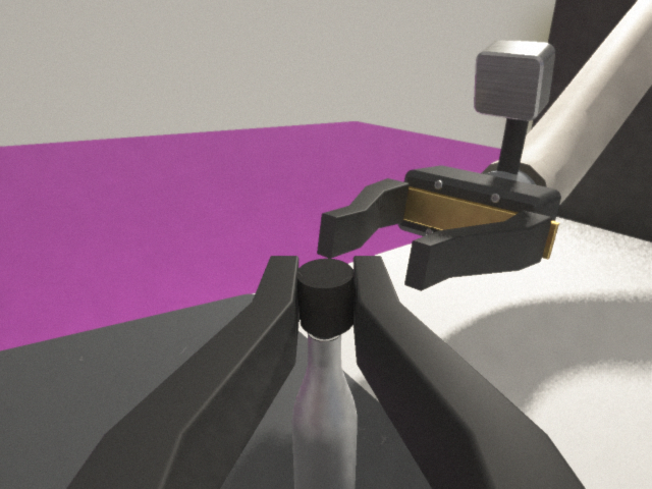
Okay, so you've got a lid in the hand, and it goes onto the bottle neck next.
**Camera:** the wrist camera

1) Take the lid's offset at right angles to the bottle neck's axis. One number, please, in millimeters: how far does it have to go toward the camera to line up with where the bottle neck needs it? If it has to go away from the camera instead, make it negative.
-2.7 mm

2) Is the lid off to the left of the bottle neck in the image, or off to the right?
It's off to the right.

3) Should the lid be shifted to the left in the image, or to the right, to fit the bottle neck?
It should be shifted to the left.

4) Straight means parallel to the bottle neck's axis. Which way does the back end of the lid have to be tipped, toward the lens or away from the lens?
Away from the lens

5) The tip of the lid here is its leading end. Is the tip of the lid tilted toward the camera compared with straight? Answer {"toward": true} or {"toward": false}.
{"toward": false}

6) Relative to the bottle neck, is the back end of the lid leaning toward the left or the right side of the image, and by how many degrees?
Toward the left side, 2 degrees

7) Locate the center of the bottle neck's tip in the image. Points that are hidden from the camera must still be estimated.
(324, 331)

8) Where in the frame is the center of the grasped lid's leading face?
(326, 321)

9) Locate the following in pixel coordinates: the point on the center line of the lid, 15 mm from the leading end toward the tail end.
(325, 276)

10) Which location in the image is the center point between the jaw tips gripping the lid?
(325, 285)

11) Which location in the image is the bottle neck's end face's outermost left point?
(307, 331)

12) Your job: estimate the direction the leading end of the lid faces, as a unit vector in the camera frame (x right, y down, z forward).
[0.03, 0.88, 0.48]

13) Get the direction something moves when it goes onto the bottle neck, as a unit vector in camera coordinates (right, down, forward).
[0.00, 0.91, 0.41]

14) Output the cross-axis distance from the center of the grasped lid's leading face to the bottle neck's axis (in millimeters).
2.8 mm
